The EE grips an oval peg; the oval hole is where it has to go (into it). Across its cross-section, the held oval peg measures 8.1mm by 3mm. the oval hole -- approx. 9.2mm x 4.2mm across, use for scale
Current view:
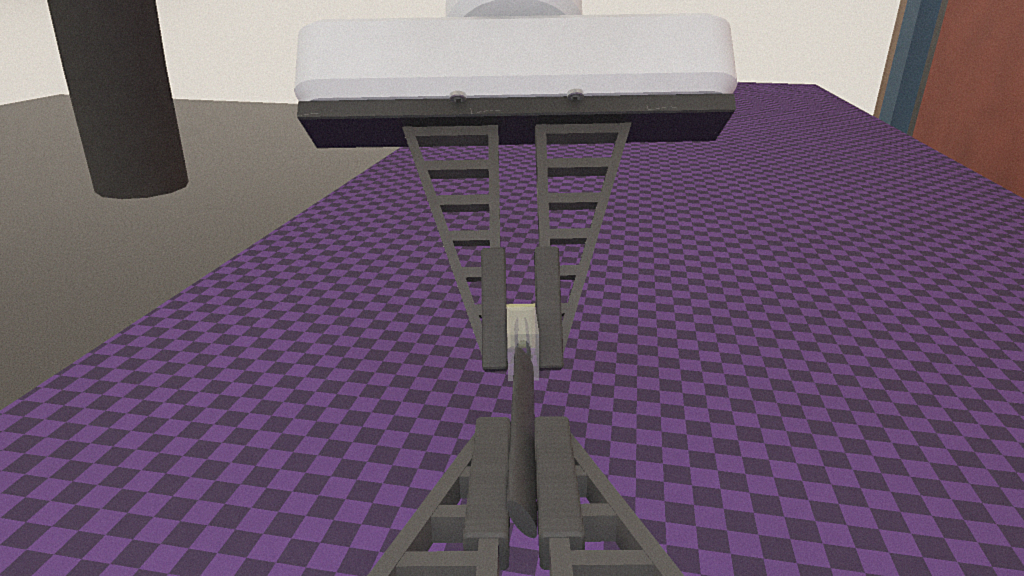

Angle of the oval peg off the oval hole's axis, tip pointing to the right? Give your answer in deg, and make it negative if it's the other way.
2
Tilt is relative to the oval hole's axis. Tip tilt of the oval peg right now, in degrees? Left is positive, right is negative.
-2°
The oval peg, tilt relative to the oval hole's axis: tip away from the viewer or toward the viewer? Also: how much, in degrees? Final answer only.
2° away
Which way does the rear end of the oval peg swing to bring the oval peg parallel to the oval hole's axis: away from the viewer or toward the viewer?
away
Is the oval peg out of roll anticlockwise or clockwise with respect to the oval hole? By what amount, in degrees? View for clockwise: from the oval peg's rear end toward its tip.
31° anticlockwise
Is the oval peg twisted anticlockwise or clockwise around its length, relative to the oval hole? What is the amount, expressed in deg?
31° anticlockwise
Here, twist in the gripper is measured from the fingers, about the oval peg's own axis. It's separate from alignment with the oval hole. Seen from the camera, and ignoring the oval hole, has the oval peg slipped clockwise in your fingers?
No
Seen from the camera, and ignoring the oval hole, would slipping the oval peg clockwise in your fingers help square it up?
Yes
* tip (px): x=524, y=359
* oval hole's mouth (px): x=523, y=357
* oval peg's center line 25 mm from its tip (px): x=523, y=402
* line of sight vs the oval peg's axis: 22°
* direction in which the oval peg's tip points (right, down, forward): [0.02, -0.28, 0.96]
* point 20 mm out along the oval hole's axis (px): x=526, y=393
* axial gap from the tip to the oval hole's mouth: 1.6 mm
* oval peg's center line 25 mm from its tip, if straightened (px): x=527, y=406
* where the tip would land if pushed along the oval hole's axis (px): x=523, y=357
